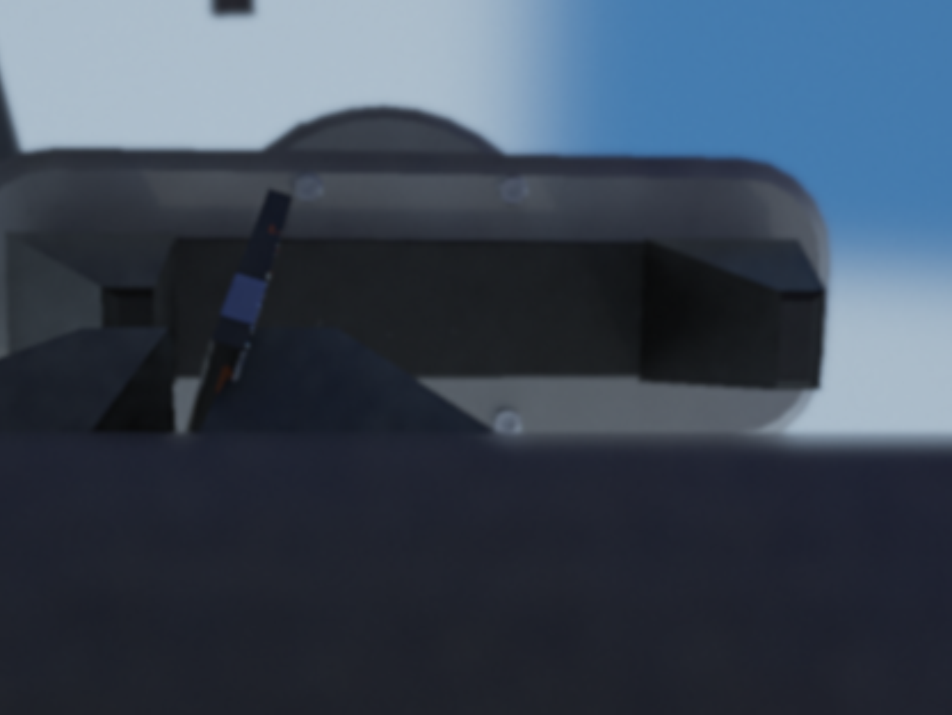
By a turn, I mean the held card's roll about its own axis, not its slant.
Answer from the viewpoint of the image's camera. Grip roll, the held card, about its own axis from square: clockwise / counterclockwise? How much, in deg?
clockwise, 18°
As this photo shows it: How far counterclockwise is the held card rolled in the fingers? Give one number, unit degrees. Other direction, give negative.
-18
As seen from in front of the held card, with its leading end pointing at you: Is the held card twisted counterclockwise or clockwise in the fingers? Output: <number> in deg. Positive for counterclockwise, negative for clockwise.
18
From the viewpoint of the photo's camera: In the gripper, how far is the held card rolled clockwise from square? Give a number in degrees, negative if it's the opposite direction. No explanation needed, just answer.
18
